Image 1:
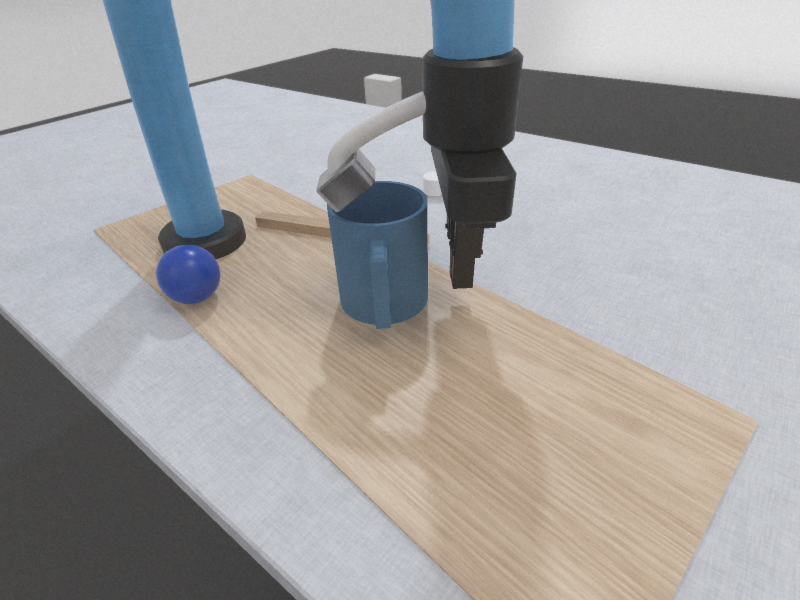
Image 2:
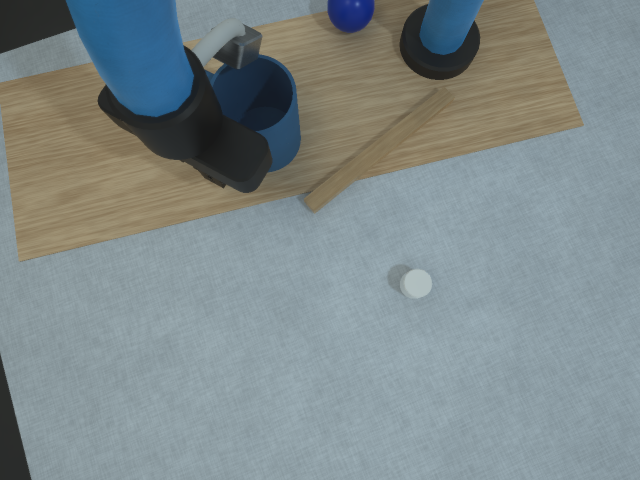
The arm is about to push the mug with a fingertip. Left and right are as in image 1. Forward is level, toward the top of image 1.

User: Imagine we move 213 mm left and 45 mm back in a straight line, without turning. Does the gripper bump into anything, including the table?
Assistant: Yes
